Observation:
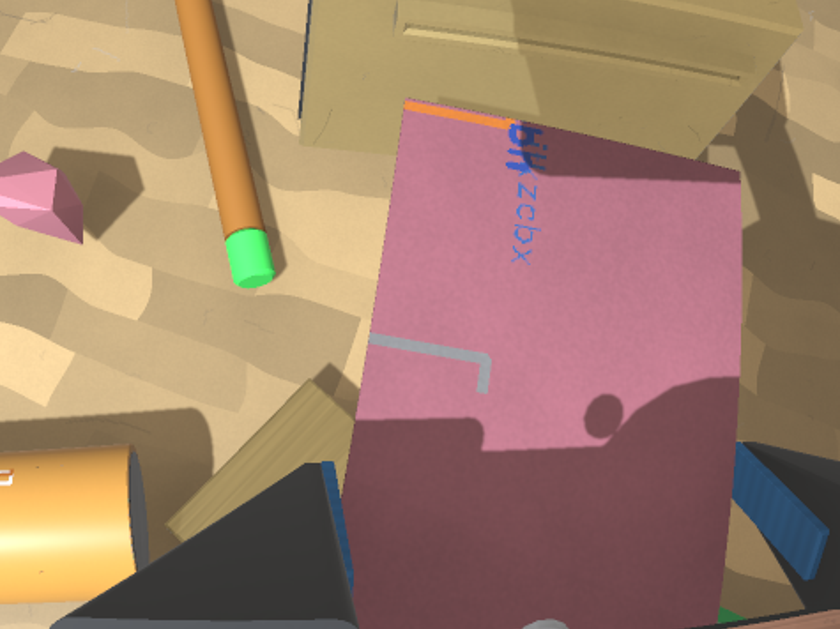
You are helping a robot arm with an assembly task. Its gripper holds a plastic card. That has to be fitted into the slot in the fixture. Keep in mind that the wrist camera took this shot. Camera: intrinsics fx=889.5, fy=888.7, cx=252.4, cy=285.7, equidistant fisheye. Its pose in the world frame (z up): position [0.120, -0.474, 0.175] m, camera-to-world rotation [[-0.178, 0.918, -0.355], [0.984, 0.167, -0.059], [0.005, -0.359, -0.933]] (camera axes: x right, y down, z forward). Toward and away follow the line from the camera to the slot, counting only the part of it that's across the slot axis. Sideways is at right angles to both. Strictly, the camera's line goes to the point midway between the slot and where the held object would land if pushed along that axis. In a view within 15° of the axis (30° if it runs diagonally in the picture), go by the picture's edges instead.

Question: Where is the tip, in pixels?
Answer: (580, 134)
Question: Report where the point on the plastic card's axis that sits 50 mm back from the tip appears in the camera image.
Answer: (553, 471)
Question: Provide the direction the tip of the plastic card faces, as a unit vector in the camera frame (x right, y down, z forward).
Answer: [0.19, -0.93, 0.30]
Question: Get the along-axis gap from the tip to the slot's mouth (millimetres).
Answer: 11 mm
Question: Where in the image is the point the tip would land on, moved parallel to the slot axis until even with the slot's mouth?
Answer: (575, 72)
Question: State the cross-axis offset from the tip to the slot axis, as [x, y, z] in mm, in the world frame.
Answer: [0.0, -0.2, 5.1]
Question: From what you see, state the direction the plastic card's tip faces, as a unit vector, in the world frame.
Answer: [-1.00, 0.02, 0.06]
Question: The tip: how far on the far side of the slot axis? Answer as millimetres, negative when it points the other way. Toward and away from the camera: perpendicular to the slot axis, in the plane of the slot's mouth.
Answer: 5
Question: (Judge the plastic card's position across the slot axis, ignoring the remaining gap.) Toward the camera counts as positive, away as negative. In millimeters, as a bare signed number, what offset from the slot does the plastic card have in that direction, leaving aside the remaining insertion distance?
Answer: -5
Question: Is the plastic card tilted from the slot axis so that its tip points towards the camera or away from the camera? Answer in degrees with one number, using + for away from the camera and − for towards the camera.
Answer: -1
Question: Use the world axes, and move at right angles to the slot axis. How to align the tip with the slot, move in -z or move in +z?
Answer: +z
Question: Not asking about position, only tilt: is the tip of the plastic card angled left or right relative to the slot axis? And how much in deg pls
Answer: right, 6°
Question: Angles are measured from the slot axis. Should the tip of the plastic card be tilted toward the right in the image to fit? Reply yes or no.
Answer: no
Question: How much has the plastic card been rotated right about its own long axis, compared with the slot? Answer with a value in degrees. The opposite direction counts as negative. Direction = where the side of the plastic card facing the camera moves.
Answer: 0
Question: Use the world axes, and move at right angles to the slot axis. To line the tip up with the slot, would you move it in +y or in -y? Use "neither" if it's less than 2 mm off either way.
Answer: neither
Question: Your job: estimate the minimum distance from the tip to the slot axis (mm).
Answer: 5 mm
